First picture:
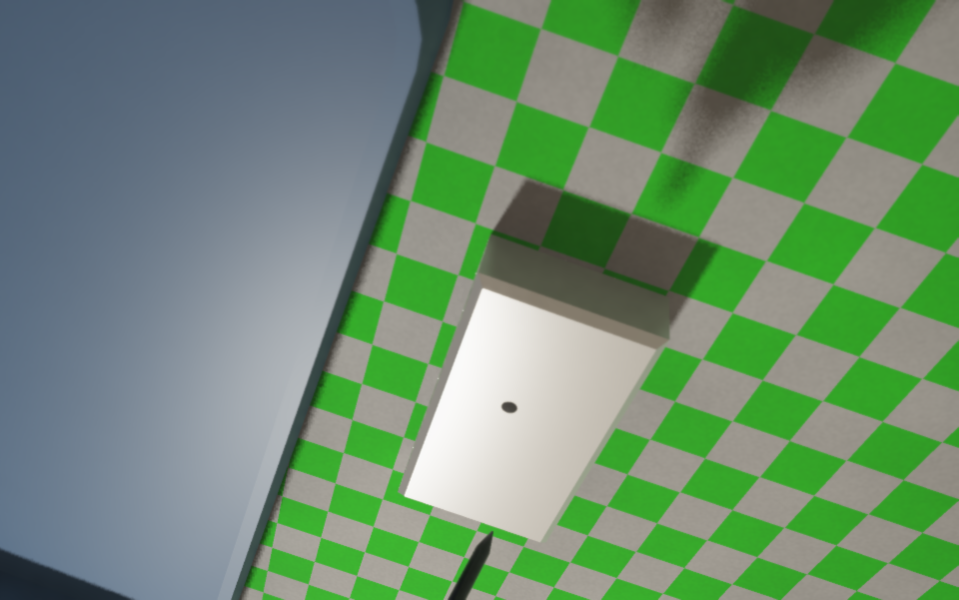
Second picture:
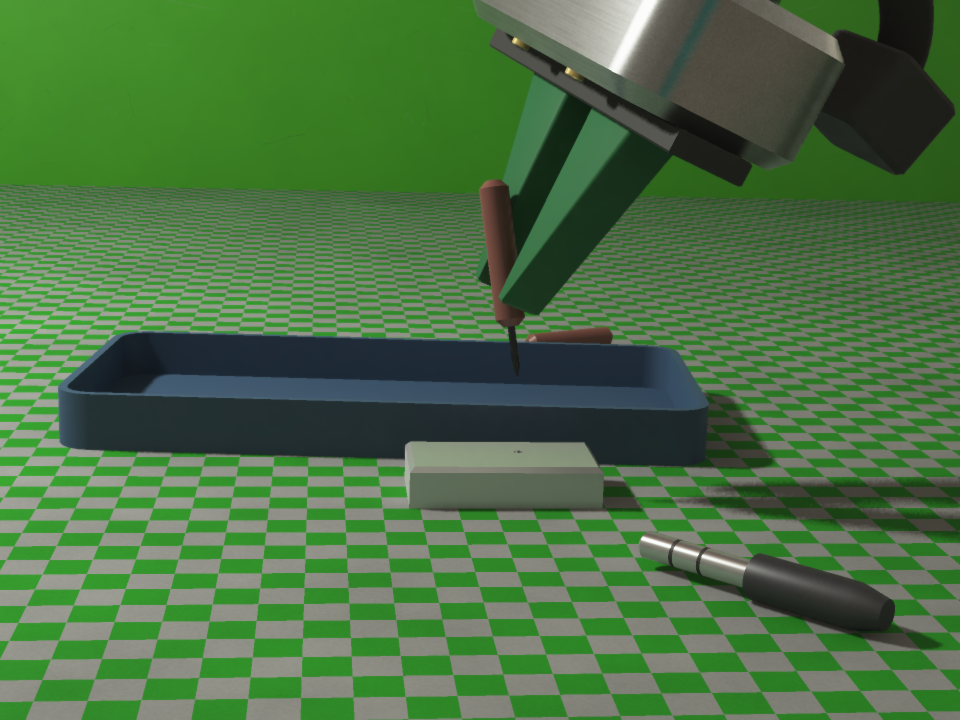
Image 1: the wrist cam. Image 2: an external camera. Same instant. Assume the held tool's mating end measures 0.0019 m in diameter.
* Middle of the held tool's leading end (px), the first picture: [492, 531]
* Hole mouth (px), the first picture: [509, 407]
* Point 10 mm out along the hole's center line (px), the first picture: [497, 459]
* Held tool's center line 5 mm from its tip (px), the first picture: [475, 564]
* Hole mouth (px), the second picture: [518, 451]
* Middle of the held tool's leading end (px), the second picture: [517, 376]
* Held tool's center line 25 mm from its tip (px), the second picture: [505, 281]
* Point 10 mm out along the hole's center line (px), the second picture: [519, 414]
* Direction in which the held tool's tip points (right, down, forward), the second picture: [0.12, 0.99, -0.01]
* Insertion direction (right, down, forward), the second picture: [-0.03, 0.98, 0.21]
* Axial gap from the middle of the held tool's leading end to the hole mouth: 20.5 mm
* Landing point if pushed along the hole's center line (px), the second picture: [514, 453]
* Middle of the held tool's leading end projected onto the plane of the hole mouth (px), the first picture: [516, 415]
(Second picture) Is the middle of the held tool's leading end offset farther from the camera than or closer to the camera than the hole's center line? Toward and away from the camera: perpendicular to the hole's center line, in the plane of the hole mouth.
Closer
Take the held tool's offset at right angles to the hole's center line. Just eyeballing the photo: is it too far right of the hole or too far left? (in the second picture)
It's too far left.
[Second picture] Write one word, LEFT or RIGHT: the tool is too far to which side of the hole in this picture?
LEFT
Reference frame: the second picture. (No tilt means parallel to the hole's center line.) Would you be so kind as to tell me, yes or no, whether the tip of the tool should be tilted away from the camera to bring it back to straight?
Yes
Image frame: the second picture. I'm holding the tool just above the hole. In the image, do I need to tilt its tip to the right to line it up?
No
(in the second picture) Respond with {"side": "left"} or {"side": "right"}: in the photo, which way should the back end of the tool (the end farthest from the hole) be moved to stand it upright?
{"side": "right"}
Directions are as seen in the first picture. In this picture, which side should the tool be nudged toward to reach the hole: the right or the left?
It should be nudged toward the left.
